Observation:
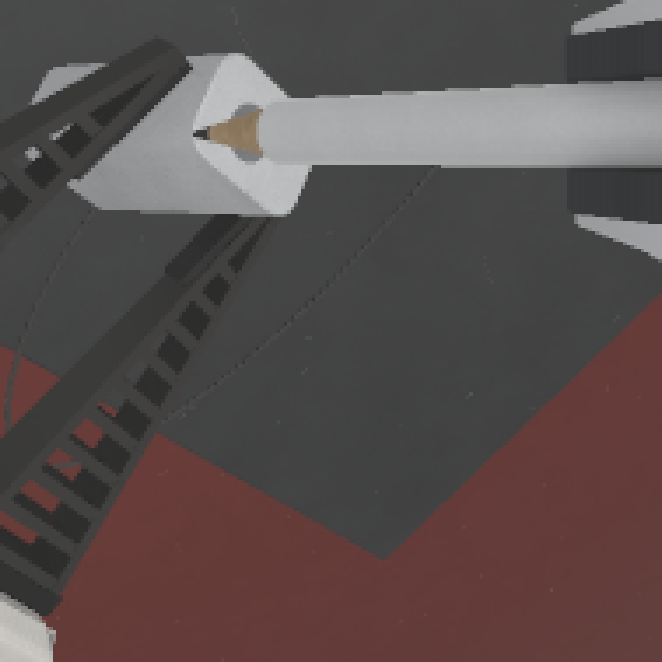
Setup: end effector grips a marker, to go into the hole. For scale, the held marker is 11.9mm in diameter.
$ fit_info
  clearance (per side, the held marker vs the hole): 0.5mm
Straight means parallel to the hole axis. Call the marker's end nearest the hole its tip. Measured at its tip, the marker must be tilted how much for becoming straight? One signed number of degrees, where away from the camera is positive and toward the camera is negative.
-8°
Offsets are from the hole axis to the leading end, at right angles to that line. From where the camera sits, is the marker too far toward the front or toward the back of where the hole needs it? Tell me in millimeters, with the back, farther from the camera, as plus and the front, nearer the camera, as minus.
-21.4 mm
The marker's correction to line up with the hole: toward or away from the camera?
Away
